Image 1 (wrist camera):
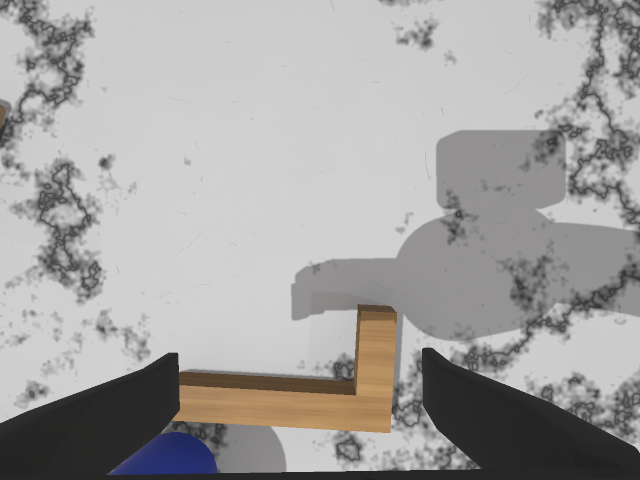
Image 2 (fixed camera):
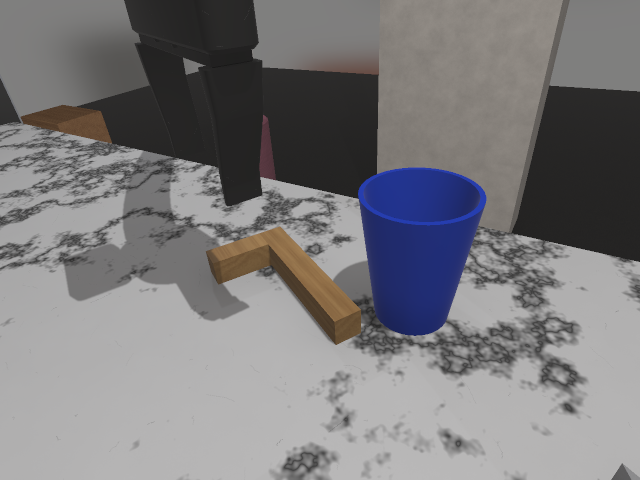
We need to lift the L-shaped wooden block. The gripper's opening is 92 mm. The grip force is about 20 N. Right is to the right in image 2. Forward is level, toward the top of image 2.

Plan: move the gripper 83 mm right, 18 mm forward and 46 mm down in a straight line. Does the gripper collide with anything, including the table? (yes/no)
yes
